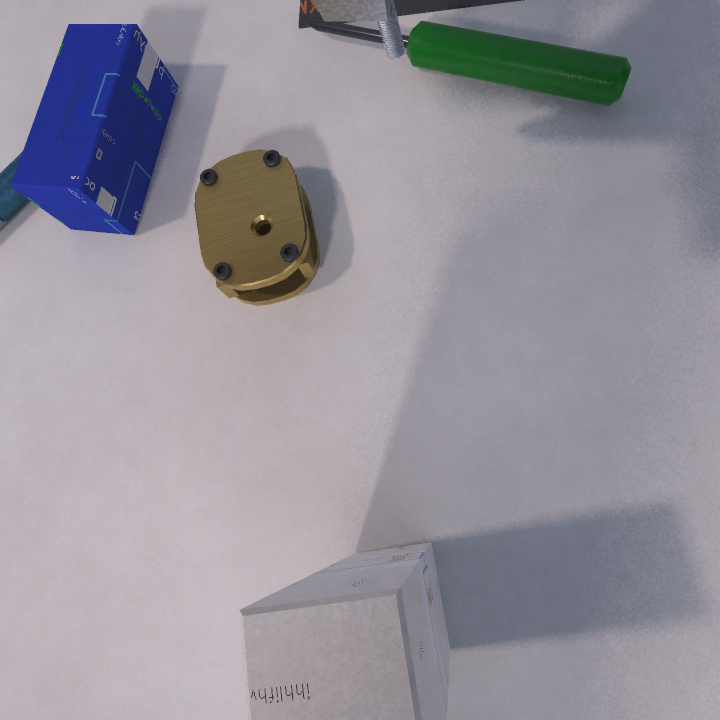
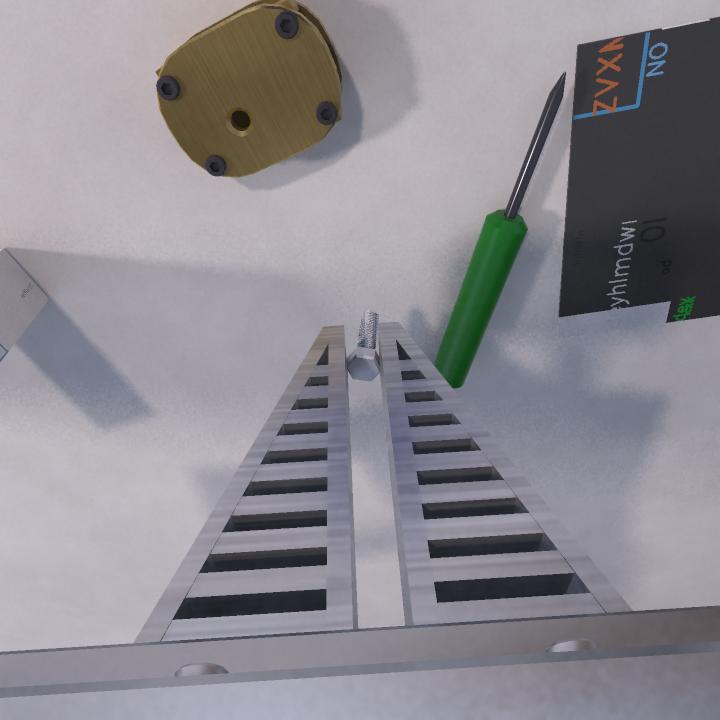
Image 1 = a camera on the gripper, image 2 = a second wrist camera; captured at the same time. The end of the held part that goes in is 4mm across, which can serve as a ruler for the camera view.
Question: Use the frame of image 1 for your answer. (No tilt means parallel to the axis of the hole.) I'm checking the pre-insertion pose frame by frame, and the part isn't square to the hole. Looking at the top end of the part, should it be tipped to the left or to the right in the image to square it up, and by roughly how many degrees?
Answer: To the right, about 5.7°
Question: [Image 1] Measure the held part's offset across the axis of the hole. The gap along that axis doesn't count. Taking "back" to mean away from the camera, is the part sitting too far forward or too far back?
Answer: too far back
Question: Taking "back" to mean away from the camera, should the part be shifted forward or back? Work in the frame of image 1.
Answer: forward
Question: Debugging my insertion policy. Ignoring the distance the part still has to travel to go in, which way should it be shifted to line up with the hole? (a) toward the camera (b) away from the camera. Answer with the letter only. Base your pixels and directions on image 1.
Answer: a
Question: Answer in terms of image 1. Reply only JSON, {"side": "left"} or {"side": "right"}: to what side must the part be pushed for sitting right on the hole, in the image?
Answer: {"side": "left"}
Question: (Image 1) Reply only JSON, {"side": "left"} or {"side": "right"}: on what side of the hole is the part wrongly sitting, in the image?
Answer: {"side": "right"}
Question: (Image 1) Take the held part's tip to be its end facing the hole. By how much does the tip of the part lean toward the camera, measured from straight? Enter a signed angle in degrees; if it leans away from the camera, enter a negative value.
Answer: -3.0°
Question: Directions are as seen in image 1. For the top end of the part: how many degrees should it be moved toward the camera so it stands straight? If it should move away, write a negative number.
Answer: -3.0°
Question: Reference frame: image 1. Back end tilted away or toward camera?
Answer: toward
